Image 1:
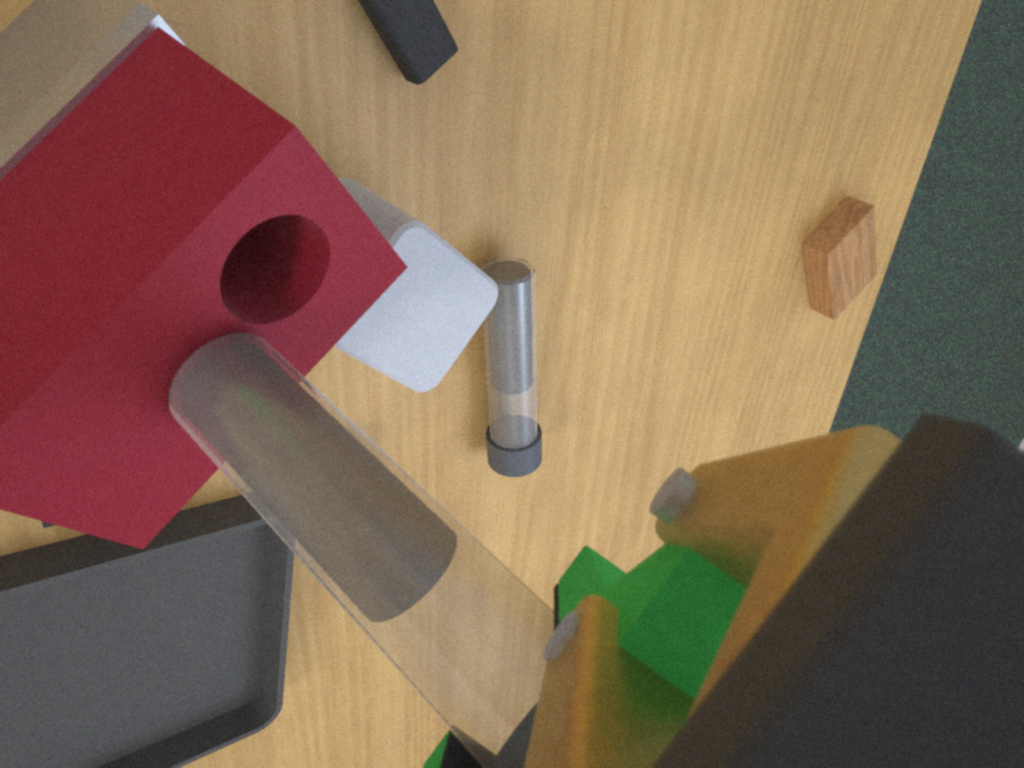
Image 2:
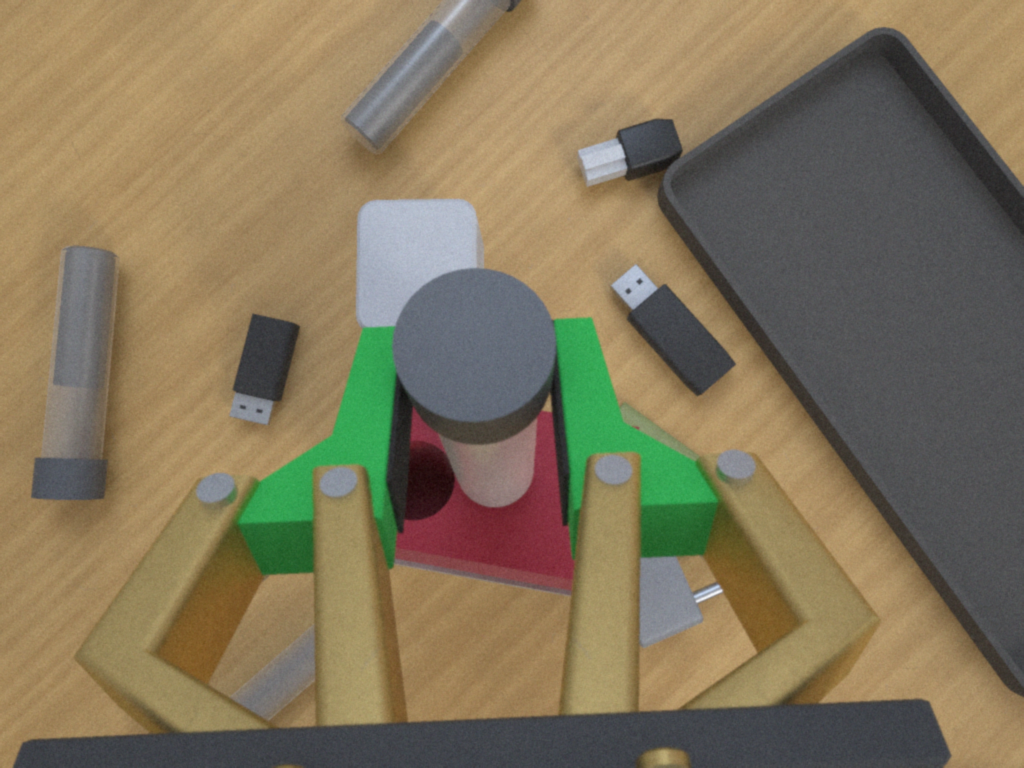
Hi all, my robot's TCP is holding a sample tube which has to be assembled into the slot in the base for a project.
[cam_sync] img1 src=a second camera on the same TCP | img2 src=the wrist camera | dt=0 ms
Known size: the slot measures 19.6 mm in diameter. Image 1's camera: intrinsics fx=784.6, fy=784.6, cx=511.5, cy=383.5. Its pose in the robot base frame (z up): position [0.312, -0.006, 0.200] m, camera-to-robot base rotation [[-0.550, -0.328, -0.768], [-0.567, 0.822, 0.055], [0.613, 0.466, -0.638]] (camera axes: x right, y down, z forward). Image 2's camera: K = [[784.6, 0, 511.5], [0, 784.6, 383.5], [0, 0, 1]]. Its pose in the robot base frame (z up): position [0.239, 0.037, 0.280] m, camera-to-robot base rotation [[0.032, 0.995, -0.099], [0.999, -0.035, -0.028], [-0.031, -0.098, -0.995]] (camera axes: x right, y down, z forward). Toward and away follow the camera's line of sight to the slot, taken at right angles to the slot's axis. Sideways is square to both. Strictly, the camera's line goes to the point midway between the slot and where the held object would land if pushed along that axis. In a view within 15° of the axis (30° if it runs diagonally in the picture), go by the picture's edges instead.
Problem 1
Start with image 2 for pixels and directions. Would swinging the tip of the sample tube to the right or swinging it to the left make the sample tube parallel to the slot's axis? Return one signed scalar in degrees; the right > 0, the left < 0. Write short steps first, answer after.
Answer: Tip at (495, 469)
50 mm back along its center line: (485, 414)
If it were straight, that would be at (490, 414)
The difference has a component of 4.7 px to the left
At about 5.53 px/mm, that's 4.7 / 5.53 = 0.8 mm
Its tail end leans asin(0.8 / 50) = 1° that way, so its tip points to the right
Answer: -1
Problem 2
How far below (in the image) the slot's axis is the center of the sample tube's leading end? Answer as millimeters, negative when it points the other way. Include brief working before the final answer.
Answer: Tip at (495, 469), slot at (414, 479)
Gap along the axis ≈ 1.9 mm
Pushed straight in, it lands at (495, 470)
Its miss has a component of 9.3 px toward the top of the picture
Scale that way ≈ 4.06 px/mm
Offset = 9.3 / 4.06 = 2.3 mm
Answer: -2.3
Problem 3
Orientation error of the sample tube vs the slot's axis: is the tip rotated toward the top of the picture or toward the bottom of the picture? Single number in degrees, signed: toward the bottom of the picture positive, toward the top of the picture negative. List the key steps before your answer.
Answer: Tip at (495, 469)
50 mm back along its center line: (485, 414)
If it were straight, that would be at (490, 414)
The difference has a component of 0.1 px toward the top of the picture
At about 5.34 px/mm, that's 0.1 / 5.34 = 0.0 mm
Its tail end leans asin(0.0 / 50) = 0° that way
Answer: 0
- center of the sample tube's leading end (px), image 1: (221, 379)
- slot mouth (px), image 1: (277, 271)
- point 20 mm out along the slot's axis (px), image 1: (352, 338)
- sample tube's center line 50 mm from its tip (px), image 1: (422, 585)
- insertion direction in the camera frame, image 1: [-0.69, -0.56, 0.46]
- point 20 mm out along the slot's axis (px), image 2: (404, 463)
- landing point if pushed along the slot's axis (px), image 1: (215, 372)
